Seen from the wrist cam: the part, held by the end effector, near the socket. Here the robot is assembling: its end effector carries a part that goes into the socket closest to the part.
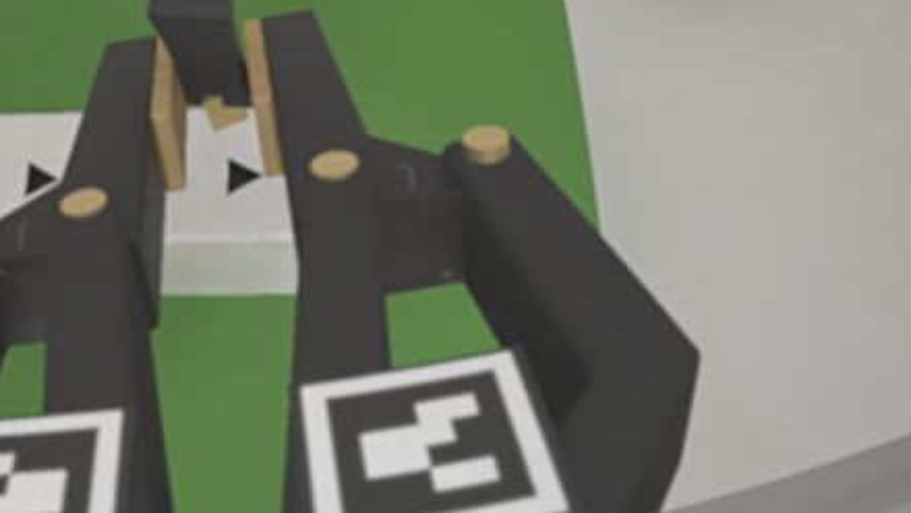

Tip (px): x=228, y=117
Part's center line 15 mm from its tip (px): x=209, y=65
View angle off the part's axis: 30°
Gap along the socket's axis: 10 mm
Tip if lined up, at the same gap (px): x=231, y=147
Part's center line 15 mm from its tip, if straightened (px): x=213, y=65
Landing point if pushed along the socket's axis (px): x=236, y=147
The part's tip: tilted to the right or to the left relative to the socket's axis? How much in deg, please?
2° right
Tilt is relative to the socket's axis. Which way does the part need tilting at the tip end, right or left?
Left
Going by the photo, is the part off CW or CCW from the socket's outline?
It's off 7° CW.
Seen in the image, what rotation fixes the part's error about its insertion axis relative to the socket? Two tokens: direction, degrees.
anticlockwise 7
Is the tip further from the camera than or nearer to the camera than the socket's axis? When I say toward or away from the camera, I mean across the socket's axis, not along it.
Further
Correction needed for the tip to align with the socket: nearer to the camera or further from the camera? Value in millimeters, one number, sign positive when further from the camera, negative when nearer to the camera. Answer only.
-5
